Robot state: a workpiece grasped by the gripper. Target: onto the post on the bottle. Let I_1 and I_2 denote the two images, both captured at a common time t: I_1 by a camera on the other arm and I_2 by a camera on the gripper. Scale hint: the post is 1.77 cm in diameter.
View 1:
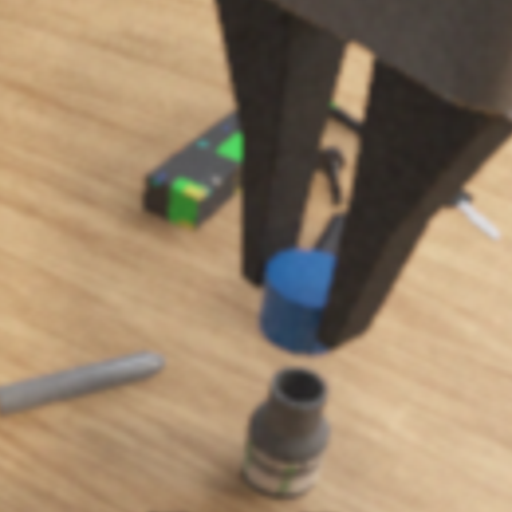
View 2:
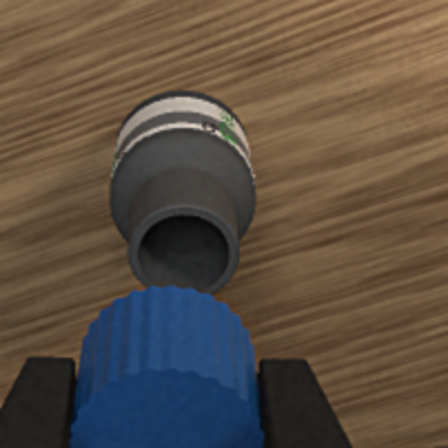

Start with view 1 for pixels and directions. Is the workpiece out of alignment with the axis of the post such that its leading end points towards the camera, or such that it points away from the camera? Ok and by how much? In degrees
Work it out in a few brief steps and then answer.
If it were straight, the workpiece would be seen about 49° from end-on
It's seen about 49° from end-on
Its rear end leans 49 - 49 = 0°
Answer: 0°
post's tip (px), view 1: (300,385)
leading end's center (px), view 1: (300,327)
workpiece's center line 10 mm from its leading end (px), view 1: (306,299)
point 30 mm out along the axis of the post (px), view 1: (319,308)
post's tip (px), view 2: (183,254)
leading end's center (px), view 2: (167,358)
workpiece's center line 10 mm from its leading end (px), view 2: (167,405)
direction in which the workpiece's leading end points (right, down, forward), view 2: [0.02, -0.42, 0.91]
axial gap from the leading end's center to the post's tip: 22.7 mm
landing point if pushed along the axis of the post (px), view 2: (167,271)
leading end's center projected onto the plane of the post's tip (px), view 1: (286,384)

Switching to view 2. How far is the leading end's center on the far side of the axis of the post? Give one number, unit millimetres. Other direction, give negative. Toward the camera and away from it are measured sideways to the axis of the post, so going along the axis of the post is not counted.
3.1

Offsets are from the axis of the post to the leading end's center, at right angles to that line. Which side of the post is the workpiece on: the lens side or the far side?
the far side
